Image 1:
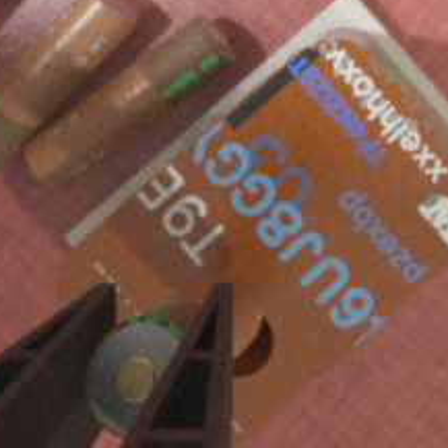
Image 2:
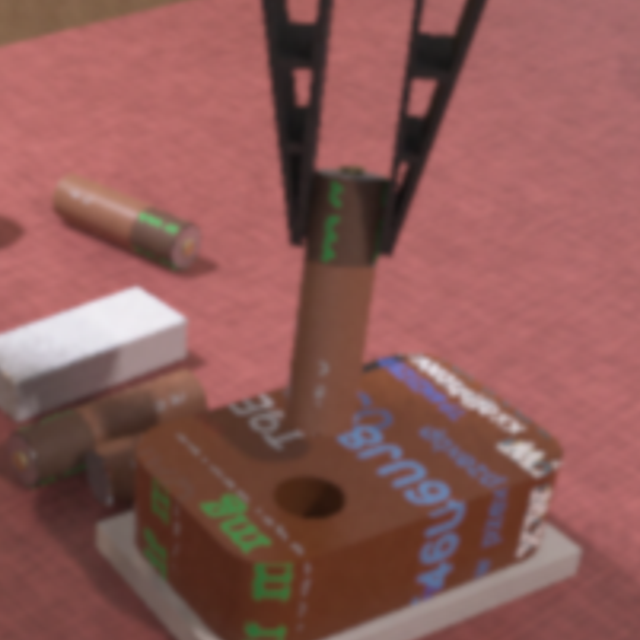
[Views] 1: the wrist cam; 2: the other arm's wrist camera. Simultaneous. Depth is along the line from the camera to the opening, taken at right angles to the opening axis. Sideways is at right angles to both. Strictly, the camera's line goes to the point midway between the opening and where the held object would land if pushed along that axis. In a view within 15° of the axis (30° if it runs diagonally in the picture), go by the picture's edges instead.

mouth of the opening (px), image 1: (238, 341)
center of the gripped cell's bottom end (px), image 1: (225, 313)
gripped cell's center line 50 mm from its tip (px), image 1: (139, 377)
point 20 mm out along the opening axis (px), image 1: (213, 399)
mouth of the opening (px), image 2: (309, 497)
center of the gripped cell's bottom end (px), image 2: (318, 426)
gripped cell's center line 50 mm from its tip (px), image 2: (351, 173)
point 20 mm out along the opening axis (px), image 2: (319, 413)
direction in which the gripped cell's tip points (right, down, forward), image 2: [-0.08, 0.92, 0.38]
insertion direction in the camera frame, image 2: [-0.02, 0.78, 0.63]
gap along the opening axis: 10 mm
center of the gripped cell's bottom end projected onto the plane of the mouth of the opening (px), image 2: (313, 467)
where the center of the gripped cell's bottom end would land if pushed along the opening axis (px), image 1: (236, 289)

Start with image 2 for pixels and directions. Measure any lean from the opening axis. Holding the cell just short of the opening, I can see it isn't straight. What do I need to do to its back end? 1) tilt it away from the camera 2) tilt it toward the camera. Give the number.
2

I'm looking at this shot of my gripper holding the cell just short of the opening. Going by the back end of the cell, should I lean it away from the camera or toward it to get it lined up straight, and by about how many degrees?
Toward the camera, 17°

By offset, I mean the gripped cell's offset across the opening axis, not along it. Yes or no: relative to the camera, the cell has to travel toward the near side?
Yes

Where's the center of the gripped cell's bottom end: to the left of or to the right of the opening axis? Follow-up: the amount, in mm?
0 mm

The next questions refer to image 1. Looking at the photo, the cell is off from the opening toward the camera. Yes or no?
Yes
